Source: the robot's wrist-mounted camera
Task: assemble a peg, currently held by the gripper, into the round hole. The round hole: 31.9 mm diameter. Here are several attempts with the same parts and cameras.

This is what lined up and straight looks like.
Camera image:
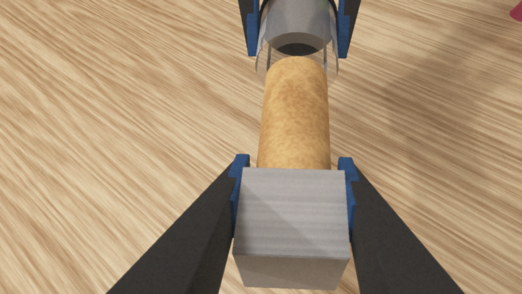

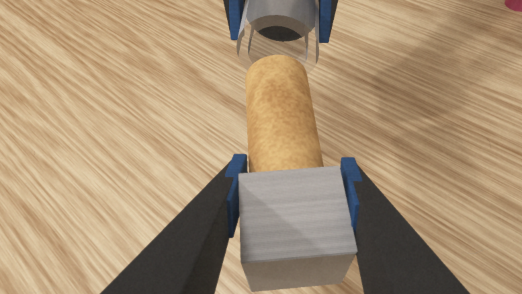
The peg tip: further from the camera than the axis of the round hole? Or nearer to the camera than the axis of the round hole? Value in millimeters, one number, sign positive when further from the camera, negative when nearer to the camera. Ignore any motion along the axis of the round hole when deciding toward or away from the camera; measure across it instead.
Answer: 2.4
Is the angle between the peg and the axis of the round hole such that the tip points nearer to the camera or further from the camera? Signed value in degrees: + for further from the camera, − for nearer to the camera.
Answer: 1
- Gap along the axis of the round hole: 18.2 mm

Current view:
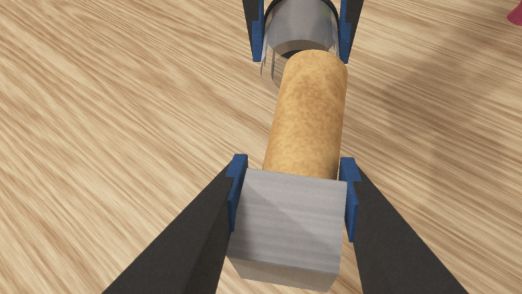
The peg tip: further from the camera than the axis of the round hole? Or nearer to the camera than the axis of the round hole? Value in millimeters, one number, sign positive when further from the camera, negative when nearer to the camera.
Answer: -12.0
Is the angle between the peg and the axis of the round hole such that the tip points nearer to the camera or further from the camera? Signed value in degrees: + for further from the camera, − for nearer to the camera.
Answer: -6
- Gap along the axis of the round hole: 14.3 mm

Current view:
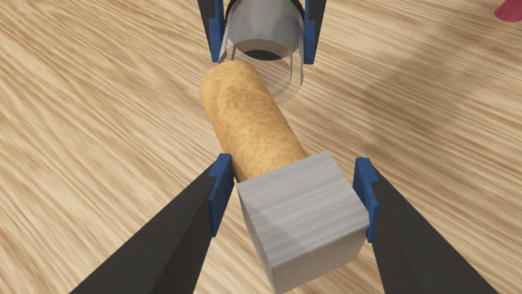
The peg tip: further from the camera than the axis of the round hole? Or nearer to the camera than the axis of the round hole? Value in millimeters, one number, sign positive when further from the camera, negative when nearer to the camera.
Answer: 4.3
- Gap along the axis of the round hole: 7.1 mm

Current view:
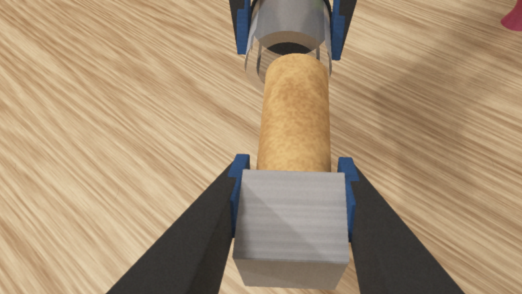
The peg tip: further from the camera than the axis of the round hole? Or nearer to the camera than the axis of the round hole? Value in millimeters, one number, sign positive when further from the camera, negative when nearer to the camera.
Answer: 3.1
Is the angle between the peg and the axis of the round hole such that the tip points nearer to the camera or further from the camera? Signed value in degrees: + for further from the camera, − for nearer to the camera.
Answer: -2
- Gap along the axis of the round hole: 2.9 mm

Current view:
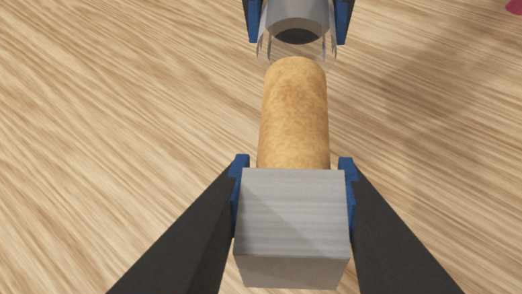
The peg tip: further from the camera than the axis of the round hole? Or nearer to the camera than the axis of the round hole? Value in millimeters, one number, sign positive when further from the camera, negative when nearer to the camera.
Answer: 0.1
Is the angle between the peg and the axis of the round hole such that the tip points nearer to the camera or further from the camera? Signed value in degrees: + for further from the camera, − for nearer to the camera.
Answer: 0
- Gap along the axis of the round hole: 21.6 mm
